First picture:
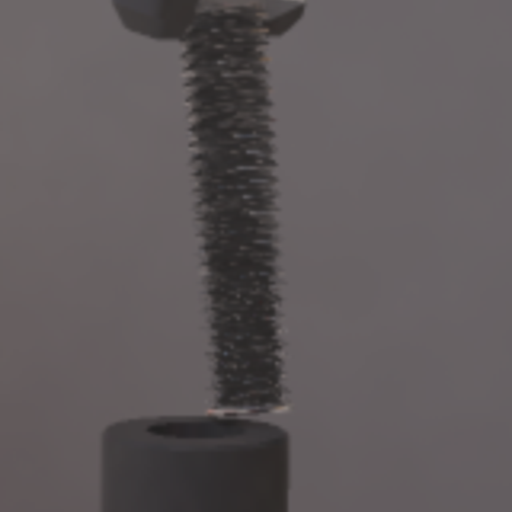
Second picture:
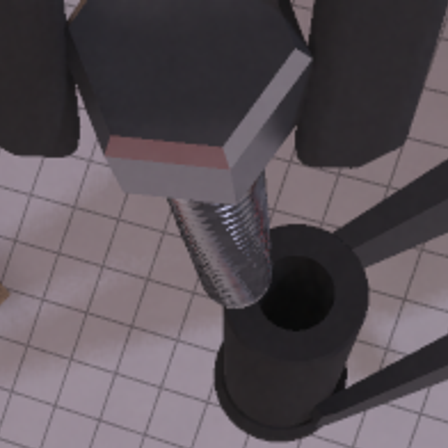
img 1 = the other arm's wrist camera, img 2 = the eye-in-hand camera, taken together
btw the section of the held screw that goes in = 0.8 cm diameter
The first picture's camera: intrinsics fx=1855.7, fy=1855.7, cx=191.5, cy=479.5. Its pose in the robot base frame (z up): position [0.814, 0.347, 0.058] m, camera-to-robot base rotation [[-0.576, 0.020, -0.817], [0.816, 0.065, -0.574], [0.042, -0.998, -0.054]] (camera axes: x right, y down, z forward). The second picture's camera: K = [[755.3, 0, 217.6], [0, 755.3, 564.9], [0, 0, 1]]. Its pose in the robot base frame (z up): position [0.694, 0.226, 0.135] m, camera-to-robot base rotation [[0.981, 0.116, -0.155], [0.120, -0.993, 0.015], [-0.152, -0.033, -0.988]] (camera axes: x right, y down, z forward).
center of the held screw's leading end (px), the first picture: (250, 413)
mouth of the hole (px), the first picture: (195, 430)
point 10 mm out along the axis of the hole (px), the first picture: (197, 311)
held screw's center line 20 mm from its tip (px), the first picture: (234, 181)
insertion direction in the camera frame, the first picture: [-0.02, 0.98, 0.19]
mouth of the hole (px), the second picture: (295, 293)
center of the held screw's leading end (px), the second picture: (236, 272)
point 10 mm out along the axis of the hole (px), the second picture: (304, 247)
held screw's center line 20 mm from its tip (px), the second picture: (217, 194)
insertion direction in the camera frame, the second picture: [0.02, 0.08, 1.00]
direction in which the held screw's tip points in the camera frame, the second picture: [0.10, -0.07, 0.99]
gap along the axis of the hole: 0.7 mm
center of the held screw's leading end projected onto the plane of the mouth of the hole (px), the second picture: (236, 275)
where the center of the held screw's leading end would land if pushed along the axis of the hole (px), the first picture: (250, 422)

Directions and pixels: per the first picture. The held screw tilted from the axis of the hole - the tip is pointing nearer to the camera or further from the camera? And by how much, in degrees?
8° nearer

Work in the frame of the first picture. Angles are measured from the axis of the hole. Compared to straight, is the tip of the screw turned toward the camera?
Yes

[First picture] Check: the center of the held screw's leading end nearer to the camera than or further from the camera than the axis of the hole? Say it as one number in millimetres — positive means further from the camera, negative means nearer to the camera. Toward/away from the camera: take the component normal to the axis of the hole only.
4.8

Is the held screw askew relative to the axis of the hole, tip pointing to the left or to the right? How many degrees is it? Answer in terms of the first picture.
5° right

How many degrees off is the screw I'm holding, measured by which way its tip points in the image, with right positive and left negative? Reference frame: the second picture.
4°

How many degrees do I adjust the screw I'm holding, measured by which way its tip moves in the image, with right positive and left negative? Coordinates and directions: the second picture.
-4°
